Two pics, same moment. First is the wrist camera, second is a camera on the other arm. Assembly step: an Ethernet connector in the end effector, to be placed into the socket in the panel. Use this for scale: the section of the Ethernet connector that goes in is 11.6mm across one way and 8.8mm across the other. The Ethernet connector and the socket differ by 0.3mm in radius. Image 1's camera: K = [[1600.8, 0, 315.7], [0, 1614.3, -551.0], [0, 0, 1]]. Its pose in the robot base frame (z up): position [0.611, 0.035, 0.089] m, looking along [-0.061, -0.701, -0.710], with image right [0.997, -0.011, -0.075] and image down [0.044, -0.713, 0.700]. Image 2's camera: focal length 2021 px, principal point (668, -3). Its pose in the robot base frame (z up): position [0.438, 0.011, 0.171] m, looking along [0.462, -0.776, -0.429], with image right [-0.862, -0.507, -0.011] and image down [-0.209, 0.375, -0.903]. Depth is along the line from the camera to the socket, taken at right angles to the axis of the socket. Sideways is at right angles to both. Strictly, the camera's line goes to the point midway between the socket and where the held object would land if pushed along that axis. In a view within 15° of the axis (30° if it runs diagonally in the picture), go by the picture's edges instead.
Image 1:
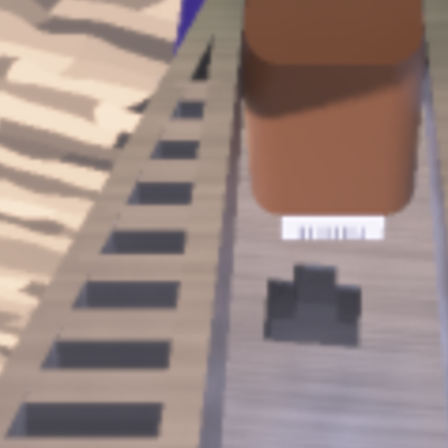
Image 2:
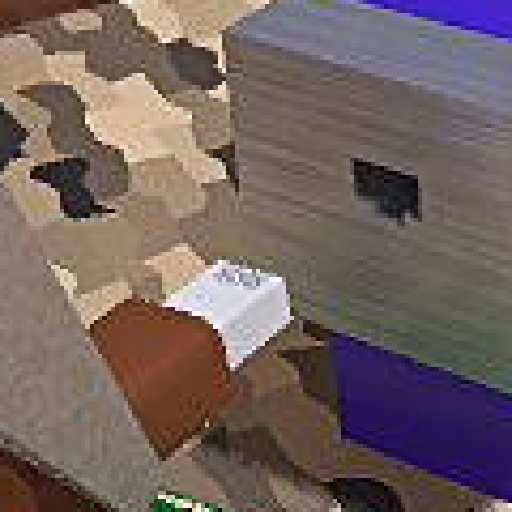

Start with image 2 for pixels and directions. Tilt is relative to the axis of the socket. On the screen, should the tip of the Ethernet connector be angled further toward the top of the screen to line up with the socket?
No

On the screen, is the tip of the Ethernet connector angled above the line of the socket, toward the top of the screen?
Yes
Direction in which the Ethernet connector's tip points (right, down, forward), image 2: [0.51, -0.42, 0.75]
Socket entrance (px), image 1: (312, 312)
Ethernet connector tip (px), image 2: (256, 288)

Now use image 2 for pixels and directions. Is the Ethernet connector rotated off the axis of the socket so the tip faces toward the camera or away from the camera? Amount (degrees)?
Toward, 2 deg
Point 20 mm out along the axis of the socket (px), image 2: (297, 253)

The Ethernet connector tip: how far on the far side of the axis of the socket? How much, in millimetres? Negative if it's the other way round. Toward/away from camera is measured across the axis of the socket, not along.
3.8
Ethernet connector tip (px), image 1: (332, 211)
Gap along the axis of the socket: 26.1 mm
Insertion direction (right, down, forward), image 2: [0.51, -0.37, 0.78]
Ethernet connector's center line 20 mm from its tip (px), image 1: (332, 131)
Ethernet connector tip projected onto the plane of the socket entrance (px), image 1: (333, 288)

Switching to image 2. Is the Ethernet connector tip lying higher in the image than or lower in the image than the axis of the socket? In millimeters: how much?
Lower, 0.6 mm
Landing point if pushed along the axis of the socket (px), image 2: (374, 202)
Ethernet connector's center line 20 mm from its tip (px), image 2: (154, 369)
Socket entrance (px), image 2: (386, 188)
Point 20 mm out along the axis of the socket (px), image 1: (310, 255)
